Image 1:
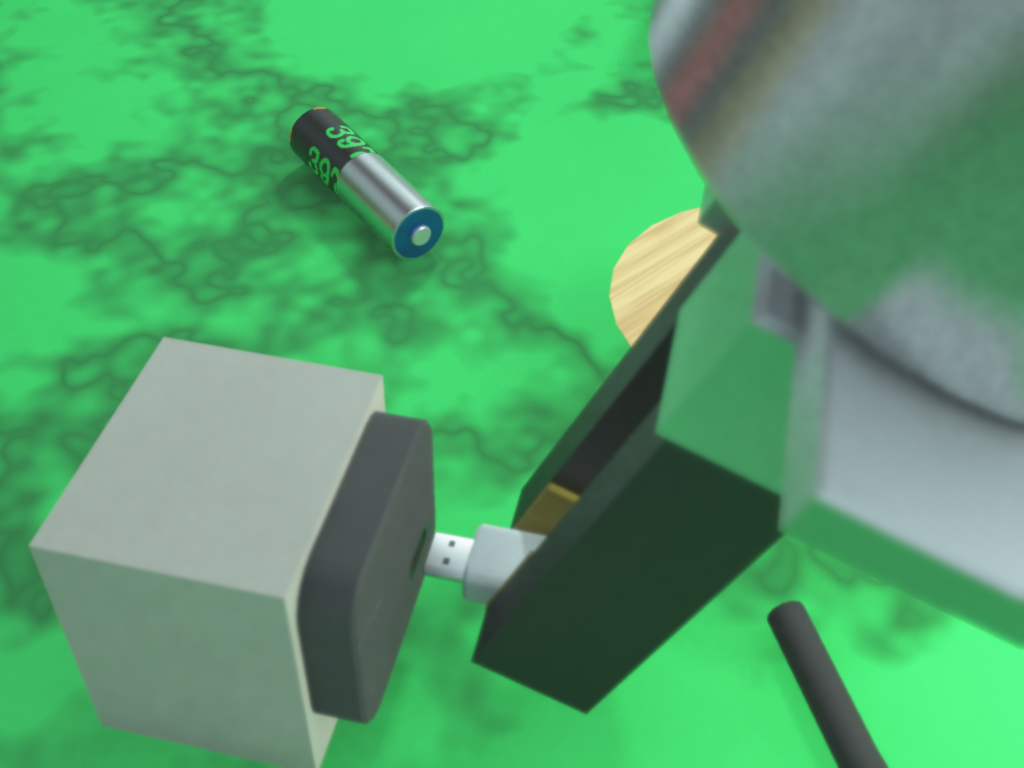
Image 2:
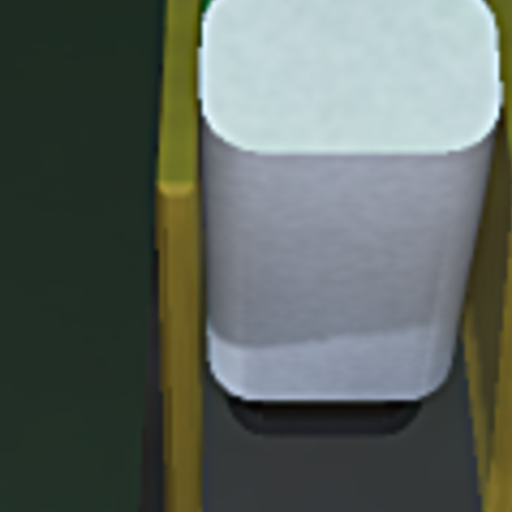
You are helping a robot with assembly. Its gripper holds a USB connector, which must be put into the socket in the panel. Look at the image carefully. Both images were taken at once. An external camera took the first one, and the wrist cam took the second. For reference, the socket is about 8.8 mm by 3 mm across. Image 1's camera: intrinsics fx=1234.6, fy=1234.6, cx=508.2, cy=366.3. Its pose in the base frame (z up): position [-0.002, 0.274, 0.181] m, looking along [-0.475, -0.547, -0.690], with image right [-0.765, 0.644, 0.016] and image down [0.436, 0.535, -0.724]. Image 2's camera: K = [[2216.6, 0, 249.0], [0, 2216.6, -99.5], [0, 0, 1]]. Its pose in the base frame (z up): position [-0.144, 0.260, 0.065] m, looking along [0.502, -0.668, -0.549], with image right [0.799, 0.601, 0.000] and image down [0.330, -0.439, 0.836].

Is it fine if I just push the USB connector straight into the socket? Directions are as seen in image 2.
Yes. It's lined up and straight, so guide it straight in.
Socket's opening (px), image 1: (418, 550)
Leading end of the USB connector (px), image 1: (429, 553)
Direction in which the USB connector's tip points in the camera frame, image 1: [-0.97, -0.17, 0.15]
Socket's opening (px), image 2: (324, 393)
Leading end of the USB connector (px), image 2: (325, 379)
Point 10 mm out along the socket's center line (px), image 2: (330, 320)
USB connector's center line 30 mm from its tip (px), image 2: (345, 113)
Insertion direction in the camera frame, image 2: [0.00, 0.55, 0.84]
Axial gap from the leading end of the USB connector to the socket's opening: 1.8 mm
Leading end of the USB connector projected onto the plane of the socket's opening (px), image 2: (324, 391)
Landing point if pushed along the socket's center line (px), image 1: (418, 551)
